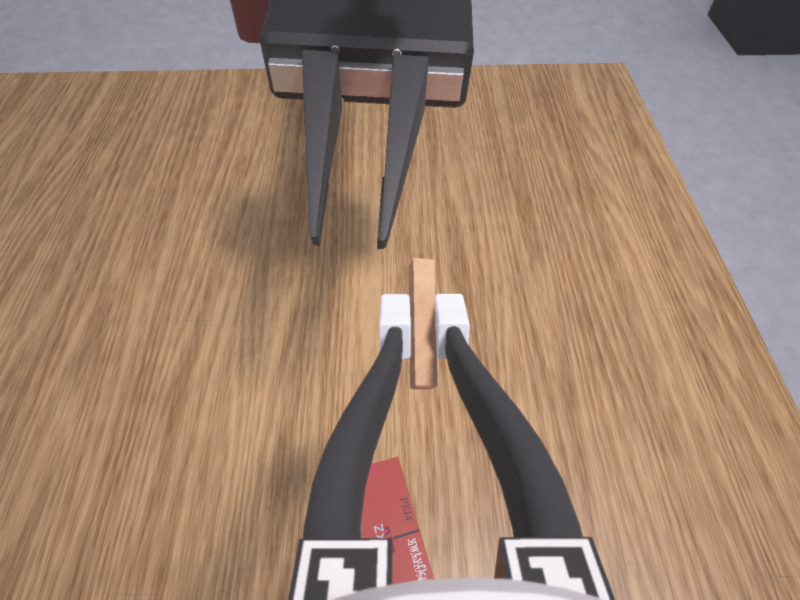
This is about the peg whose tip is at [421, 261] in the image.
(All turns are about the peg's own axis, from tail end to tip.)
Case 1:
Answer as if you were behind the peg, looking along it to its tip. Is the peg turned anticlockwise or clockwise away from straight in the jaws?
clockwise
